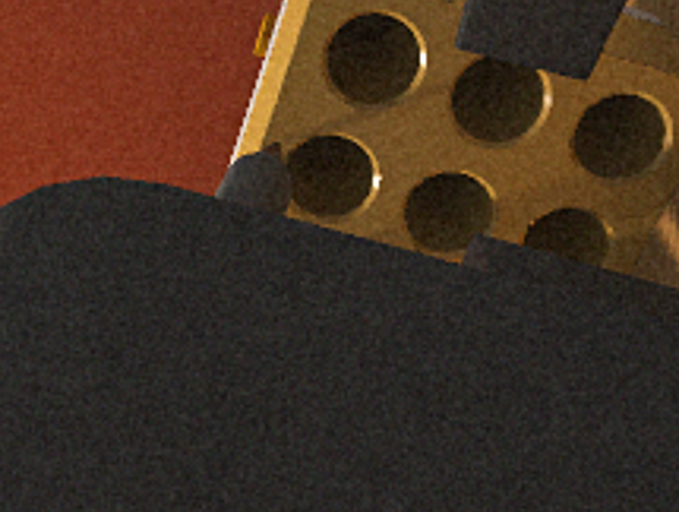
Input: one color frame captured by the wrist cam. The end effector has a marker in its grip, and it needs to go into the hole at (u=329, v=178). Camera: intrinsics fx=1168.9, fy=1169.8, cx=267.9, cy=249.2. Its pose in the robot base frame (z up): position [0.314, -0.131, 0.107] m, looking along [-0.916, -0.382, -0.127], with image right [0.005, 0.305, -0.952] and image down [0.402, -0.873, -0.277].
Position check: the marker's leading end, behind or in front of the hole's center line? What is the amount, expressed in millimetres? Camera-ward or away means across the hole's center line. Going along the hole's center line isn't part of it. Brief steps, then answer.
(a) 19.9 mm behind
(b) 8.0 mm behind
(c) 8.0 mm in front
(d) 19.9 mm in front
Leading end at (276, 144), hole at (329, 178)
Gap along the axis ≈ 0.2 mm
Pushed straight in, it lands at (276, 144)
Its miss has a component of 36.1 px toward the viewer
Scale that way ≈ 4.51 px/mm
Offset = 36.1 / 4.51 = 8.0 mm
=> c
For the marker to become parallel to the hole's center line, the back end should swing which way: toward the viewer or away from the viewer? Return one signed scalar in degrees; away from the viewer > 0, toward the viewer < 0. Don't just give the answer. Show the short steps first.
Leading end at (276, 144)
30 mm back along its center line: (252, 200)
If it were straight, that would be at (275, 208)
The difference has a component of 7.7 px toward the viewer
At about 5.04 px/mm, that's 7.7 / 5.04 = 1.5 mm
Its back end leans asin(1.5 / 30) = 3° that way, so its leading end points away from the viewer
=> 3
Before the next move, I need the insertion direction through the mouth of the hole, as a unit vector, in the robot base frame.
[-1.00, 0.07, 0.00]
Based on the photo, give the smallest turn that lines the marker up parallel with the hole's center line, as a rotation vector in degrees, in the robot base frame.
[1, 8, 0]
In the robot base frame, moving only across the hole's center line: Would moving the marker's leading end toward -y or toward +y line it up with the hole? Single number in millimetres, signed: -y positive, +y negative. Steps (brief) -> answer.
Move to the right ≈ 10.6 mm, along [0.02, 0.34, -0.94]
Move away from the viewer ≈ 8.0 mm, along [-0.06, -0.94, -0.34]
y: 10.6 × 0.34 + 8.0 × -0.94 = -3.9 mm
=> 3.9
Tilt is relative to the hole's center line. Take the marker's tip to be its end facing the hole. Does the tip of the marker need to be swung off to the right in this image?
No.
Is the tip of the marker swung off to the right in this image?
Yes.
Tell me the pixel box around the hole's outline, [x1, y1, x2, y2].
[284, 137, 374, 219]
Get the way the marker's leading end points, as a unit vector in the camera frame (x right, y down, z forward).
[0.15, -0.41, 0.90]
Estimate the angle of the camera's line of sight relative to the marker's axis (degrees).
21 degrees
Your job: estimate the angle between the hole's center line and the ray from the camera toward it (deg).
24 degrees
